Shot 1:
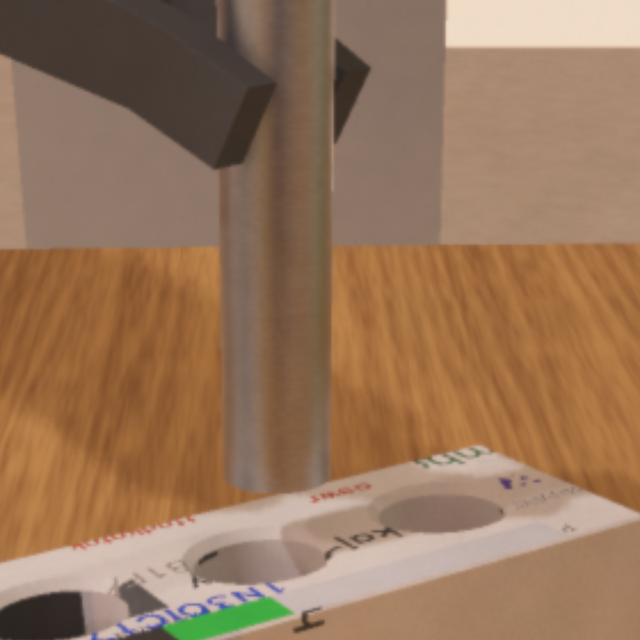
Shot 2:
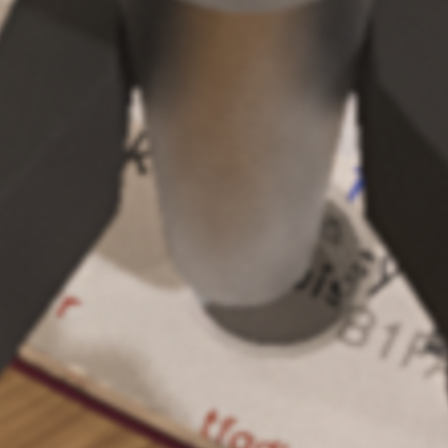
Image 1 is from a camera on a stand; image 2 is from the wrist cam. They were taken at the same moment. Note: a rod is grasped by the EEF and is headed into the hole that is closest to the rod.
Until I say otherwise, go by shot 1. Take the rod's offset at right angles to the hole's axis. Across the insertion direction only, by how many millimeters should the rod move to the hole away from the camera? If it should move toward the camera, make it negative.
-3.4 mm
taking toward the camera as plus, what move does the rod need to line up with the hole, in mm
+3.4 mm
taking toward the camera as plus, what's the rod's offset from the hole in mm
-3.4 mm
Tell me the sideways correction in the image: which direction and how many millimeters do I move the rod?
Left, 3.9 mm
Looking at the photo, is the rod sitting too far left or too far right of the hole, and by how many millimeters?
Too far right, 3.9 mm
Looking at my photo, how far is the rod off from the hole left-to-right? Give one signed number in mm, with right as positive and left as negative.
+3.9 mm
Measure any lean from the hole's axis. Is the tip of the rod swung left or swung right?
It's swung left.
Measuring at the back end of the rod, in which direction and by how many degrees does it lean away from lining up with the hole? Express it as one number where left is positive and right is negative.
-4°
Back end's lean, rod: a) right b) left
a
